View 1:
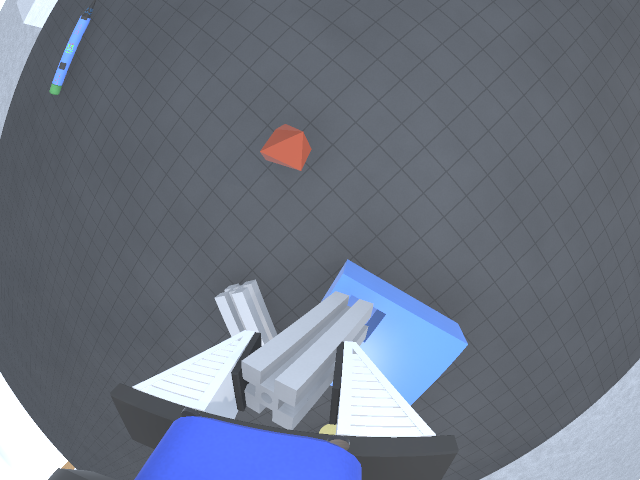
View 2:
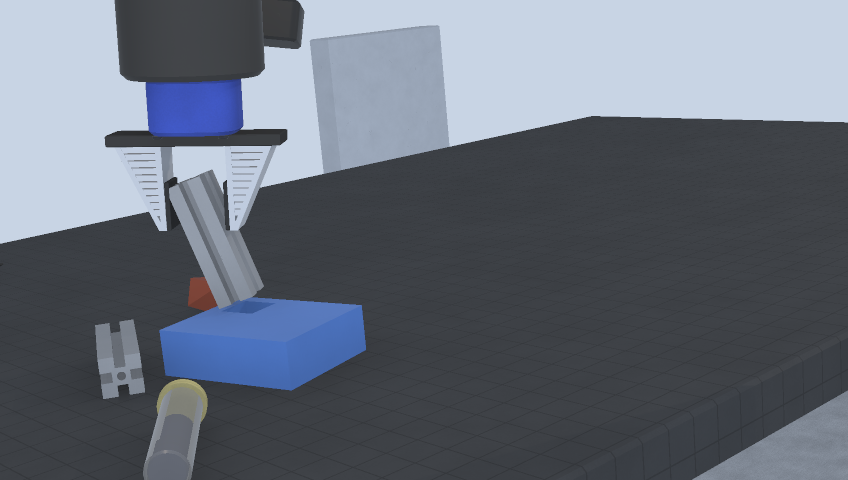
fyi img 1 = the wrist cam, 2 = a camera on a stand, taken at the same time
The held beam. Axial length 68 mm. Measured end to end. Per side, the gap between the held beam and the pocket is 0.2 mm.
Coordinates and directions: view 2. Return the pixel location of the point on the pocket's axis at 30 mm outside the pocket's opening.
[241, 251]
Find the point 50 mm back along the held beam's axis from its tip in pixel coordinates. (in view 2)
[203, 211]
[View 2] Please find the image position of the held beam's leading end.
[241, 297]
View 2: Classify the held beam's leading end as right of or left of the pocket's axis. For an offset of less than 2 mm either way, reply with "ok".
left
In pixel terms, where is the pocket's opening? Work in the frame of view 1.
[358, 319]
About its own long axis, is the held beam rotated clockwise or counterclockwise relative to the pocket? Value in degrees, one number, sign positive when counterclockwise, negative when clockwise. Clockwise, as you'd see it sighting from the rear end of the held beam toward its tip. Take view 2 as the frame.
21
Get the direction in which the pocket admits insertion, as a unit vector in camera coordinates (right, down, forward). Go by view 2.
[0.09, 0.97, 0.21]
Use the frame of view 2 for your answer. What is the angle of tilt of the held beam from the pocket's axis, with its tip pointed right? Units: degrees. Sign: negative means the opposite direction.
17
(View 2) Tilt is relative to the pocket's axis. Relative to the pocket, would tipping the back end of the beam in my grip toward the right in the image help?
Yes
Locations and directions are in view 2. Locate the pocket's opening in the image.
[248, 307]
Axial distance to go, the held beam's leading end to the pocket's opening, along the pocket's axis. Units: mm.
4.3 mm
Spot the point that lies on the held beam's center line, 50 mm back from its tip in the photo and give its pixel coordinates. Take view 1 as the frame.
[296, 369]
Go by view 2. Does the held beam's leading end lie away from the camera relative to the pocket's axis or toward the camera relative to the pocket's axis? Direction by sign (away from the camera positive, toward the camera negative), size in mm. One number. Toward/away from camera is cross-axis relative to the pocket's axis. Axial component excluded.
5.3
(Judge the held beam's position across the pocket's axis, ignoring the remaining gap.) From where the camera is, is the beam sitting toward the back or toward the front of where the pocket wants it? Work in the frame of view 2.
back
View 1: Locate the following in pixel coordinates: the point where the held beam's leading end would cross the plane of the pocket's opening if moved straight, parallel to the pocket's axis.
[351, 311]
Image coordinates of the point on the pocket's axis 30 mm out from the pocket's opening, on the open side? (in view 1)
[354, 353]
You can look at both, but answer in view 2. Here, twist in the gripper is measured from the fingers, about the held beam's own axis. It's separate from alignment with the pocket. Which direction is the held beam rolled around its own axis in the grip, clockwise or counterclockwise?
clockwise
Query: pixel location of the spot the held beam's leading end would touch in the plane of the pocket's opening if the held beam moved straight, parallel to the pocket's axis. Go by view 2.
[242, 305]
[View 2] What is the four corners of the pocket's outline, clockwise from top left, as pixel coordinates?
[221, 311], [245, 301], [275, 303], [251, 313]
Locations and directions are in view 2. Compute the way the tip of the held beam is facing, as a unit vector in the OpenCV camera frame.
[0.38, 0.91, 0.16]
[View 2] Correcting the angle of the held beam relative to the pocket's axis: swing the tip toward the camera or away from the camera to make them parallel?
away
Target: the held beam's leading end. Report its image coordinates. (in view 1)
[350, 315]
